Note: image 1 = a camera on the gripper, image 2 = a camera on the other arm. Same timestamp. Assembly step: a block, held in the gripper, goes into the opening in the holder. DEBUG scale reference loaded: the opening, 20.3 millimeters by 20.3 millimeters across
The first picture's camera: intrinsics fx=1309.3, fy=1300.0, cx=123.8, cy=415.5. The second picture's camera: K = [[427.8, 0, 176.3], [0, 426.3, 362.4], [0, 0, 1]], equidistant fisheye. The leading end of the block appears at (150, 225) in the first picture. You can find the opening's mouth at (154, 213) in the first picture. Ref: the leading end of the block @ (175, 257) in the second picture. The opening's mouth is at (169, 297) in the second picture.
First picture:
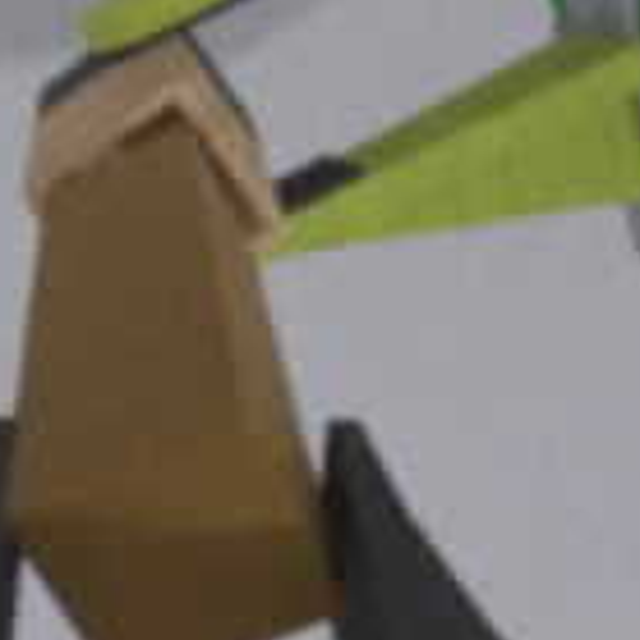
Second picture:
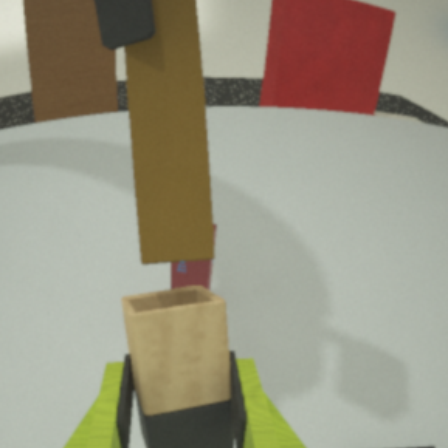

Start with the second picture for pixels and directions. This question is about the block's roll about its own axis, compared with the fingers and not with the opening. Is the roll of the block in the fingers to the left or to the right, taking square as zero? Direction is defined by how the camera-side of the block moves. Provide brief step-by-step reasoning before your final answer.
Across its tip, its midline runs from (143, 260) to (207, 255)
Square in the fingers, that would run from (147, 257) to (206, 257)
So it's rolled about 28° to the right
Final answer: Right
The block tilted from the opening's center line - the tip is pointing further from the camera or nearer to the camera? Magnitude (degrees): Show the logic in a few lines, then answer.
If it were straight, the block would be seen about 83° from end-on
It's seen about 82° from end-on
Its back end leans 83 - 82 = 1° nearer to the camera, so its tip points further from the camera
Final answer: Further, 1°
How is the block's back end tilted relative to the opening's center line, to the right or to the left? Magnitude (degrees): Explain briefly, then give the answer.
Tip at (175, 257)
50 mm back along its center line: (162, 72)
If it were straight, that would be at (156, 74)
The difference has a component of 6.3 px to the right
At about 3.91 px/mm, that's 6.3 / 3.91 = 1.6 mm
Its back end leans asin(1.6 / 50) = 2° that way, so its tip points to the left
Final answer: Right, 2°
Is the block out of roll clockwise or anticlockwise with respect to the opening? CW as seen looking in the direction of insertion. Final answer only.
Clockwise
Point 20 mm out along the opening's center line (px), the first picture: (159, 278)
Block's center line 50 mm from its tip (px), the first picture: (168, 427)
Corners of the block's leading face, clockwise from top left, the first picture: (50, 195), (184, 127), (248, 254), (118, 316)
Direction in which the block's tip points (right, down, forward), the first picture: [-0.01, -0.46, 0.89]
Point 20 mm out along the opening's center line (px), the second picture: (161, 224)
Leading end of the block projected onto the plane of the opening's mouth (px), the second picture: (179, 297)
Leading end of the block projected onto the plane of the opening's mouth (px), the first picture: (148, 193)
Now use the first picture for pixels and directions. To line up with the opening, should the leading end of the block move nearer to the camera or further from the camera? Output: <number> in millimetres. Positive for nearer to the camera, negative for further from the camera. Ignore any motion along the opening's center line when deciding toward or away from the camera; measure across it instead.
-2.7
